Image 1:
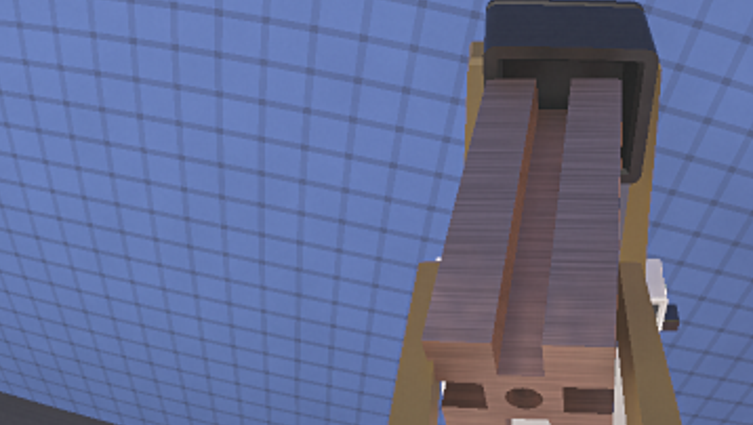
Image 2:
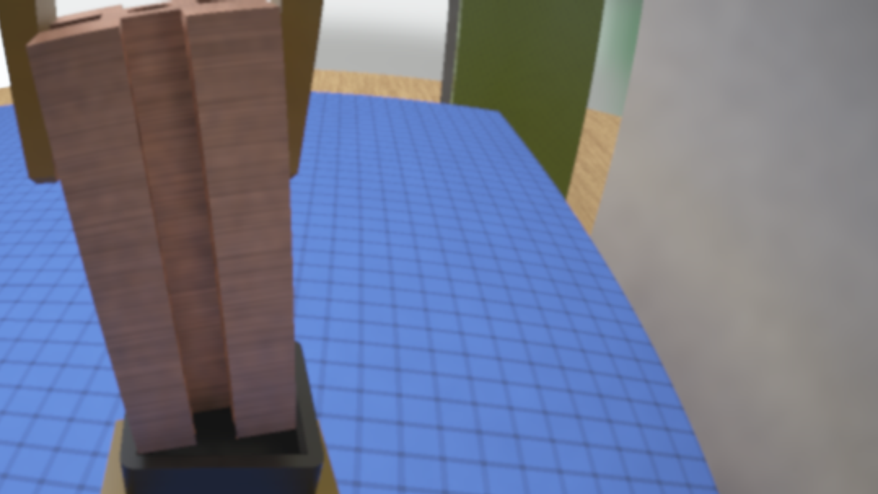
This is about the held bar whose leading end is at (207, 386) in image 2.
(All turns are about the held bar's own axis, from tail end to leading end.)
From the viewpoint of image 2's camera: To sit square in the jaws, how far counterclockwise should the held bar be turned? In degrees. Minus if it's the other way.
-6
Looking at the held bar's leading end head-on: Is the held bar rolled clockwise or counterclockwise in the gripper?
Clockwise
